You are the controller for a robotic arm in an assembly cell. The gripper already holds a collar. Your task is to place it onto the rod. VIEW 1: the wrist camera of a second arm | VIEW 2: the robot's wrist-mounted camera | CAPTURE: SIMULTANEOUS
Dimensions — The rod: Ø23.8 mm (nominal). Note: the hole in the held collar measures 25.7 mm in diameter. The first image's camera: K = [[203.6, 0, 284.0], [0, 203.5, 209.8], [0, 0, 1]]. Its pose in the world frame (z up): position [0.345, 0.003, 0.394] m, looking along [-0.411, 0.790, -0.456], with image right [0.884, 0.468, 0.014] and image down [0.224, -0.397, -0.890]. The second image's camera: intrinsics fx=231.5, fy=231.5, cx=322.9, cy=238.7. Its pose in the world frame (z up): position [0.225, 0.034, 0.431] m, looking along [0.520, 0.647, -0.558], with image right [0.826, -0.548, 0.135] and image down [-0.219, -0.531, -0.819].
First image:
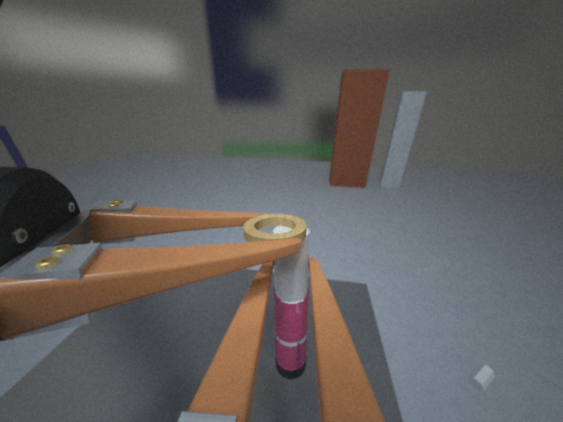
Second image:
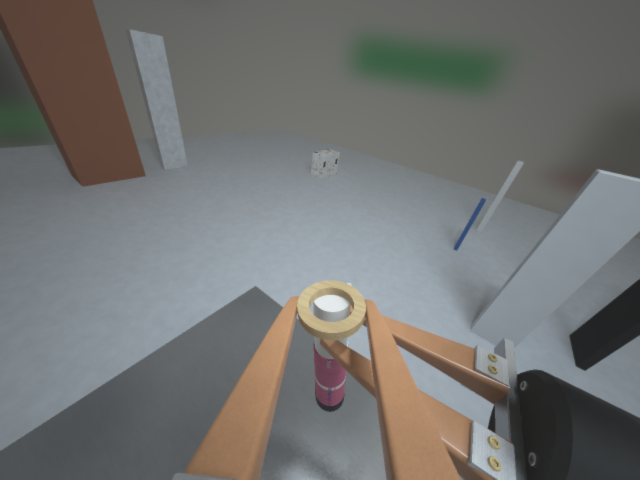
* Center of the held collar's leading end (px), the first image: (275, 233)
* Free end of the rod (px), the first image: (291, 230)
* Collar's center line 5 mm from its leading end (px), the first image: (275, 226)
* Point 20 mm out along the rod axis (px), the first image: (291, 201)
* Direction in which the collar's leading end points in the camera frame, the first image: [0.00, 0.95, 0.33]
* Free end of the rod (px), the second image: (332, 296)
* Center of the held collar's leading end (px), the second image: (331, 310)
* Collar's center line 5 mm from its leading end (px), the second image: (331, 304)
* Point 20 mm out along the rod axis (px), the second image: (332, 272)
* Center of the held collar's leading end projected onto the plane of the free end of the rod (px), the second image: (331, 311)
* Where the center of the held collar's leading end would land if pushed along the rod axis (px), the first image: (275, 233)

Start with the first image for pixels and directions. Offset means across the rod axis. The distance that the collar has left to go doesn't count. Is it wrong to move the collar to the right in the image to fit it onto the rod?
No

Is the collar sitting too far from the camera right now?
No

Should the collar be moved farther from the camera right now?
Yes

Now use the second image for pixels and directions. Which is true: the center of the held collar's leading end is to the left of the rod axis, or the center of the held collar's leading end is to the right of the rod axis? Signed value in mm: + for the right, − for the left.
-0.3

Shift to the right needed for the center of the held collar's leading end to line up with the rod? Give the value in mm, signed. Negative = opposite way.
+0.3
